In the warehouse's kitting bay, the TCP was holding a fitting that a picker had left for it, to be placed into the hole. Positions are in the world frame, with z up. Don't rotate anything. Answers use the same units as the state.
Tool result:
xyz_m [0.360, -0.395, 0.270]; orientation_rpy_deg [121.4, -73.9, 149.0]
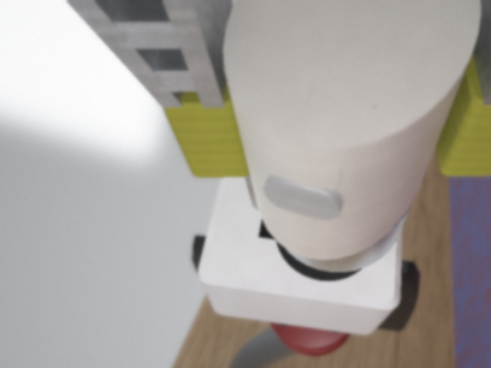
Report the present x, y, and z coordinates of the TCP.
[0.360, -0.395, 0.270]
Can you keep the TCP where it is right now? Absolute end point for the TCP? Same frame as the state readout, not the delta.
[0.360, -0.395, 0.270]
